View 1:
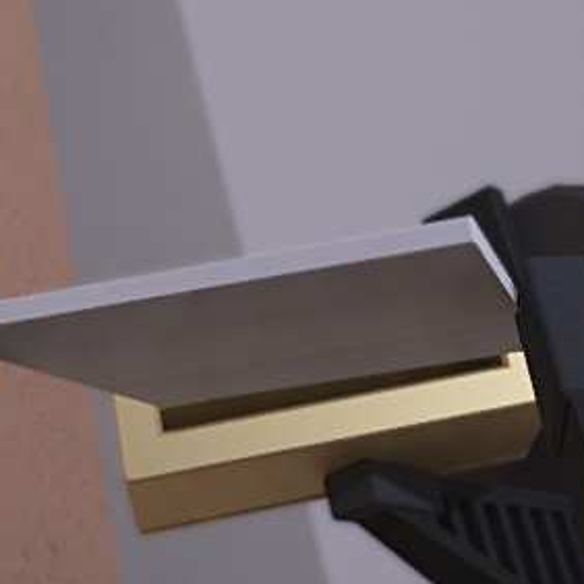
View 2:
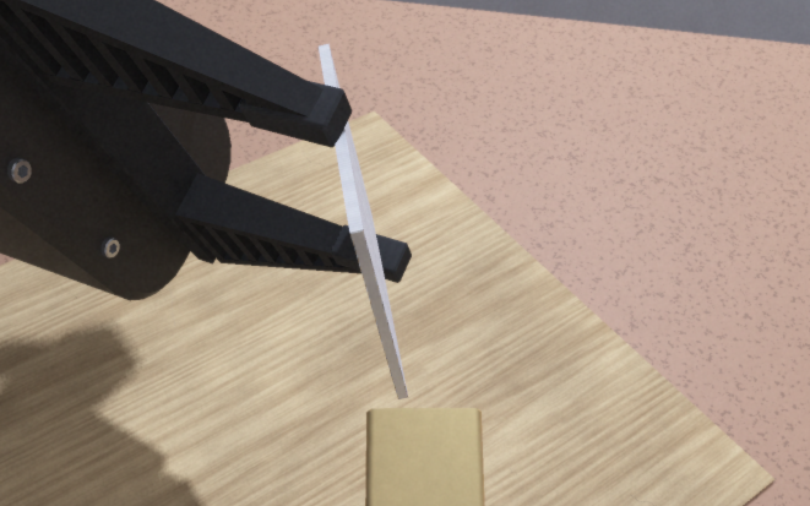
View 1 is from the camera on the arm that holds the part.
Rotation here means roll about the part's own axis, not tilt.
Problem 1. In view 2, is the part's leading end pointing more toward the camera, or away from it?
Toward
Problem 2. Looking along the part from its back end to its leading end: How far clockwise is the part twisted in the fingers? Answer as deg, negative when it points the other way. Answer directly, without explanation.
-6
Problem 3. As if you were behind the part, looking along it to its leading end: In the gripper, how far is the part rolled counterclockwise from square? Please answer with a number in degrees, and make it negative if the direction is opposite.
6
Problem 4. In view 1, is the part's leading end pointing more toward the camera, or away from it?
Away
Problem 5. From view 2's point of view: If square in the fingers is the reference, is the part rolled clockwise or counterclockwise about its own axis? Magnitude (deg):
Clockwise, 6°
